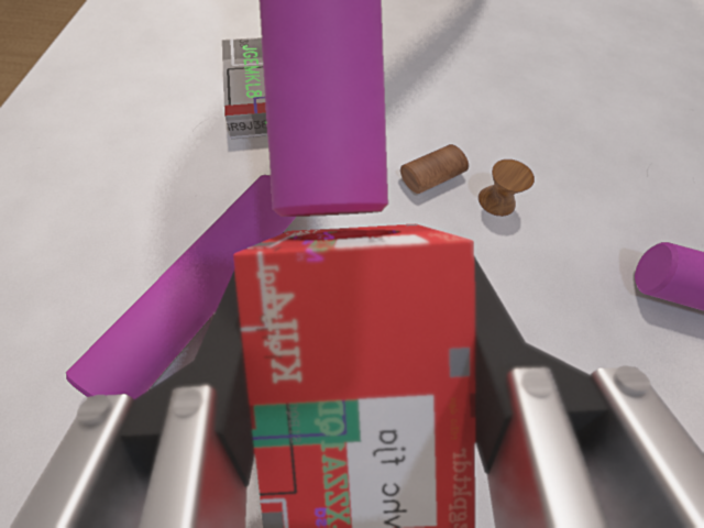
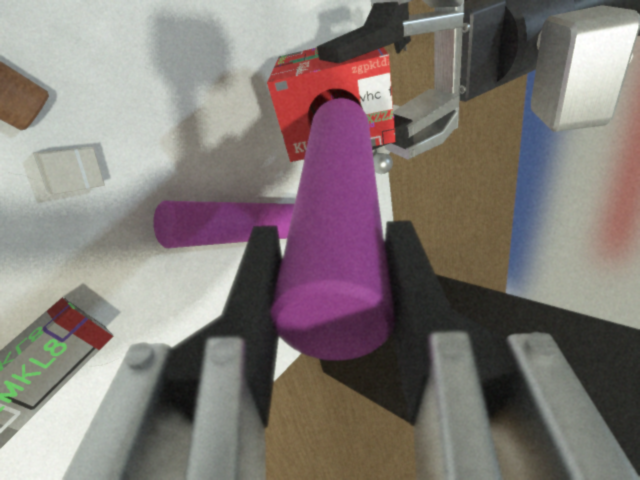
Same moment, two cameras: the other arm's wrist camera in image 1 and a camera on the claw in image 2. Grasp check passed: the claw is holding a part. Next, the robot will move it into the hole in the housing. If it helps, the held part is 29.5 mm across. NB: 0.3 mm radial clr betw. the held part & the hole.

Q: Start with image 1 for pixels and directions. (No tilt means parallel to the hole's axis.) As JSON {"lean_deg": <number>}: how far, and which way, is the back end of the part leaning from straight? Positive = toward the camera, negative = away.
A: {"lean_deg": -3}
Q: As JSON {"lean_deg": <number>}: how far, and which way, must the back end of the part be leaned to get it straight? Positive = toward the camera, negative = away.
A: {"lean_deg": 3}
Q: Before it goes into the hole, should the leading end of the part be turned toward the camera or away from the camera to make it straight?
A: away
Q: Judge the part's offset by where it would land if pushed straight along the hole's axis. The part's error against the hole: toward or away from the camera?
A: Toward
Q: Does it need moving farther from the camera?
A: Yes.
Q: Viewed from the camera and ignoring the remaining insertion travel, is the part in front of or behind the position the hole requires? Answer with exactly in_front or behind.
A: in_front
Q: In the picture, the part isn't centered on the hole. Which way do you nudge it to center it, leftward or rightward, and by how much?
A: Rightward, 3.0 mm
